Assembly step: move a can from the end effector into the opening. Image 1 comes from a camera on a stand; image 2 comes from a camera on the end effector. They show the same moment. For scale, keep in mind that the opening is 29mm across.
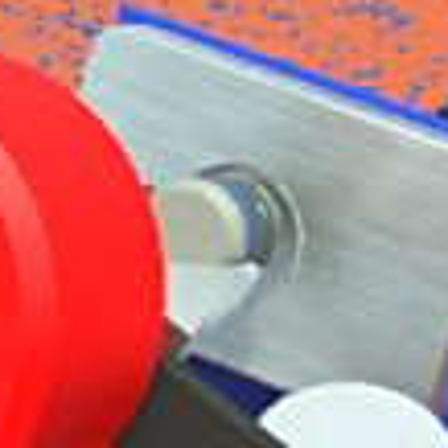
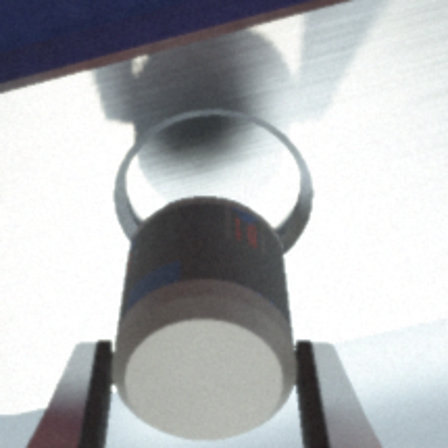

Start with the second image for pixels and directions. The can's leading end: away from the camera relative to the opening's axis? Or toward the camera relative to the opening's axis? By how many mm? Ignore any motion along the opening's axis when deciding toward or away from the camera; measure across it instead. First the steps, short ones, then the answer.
The second image: leading end at (205, 255), opening at (213, 199)
The first image: leading end at (231, 228), opening at (233, 237)
Let g be the gap along the axis, d the offset away from the second image's camera, and s the offset to the right in the second image
s ≈ -1.3 mm
In the second image it looks 8.6 mm out along the axis: 0.55 g + 0.84 d + 0.01 s = 8.6
In the first image it looks 0.1 mm out along the axis: 0.38 g - 0.66 d + 0.64 s = 0.1
Solving: g = 9.5 mm, d = 4.0 mm
Answer: 4.0 mm away

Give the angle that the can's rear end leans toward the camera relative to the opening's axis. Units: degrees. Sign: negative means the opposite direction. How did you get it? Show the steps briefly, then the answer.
If it were straight, the can would be seen about 36° from end-on
It's seen about 36° from end-on
Its rear end leans 36 - 36 = 0°
Answer: 0

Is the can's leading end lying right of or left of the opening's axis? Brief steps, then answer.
Leading end at (205, 255), opening at (213, 199)
Gap along the axis ≈ 9.4 mm
Pushed straight in, it lands at (205, 220)
Its miss has a component of 8.0 px left
Scale that way ≈ 6.09 px/mm
Offset = 8.0 / 6.09 = 1.3 mm
Answer: left

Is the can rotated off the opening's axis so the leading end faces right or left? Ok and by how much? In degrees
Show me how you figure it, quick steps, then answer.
Leading end at (205, 255)
20 mm back along its center line: (204, 344)
If it were straight, that would be at (205, 344)
The difference has a component of 1.5 px left
At about 7.35 px/mm, that's 1.5 / 7.35 = 0.2 mm
Its rear end leans asin(0.2 / 20) = 1° that way, so its leading end points right
Answer: 1° right
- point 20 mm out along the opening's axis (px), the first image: (198, 244)
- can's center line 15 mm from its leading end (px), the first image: (205, 234)
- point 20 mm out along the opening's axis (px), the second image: (214, 276)
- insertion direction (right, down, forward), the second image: [0.00, -0.40, 0.92]
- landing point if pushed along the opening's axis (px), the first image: (247, 225)
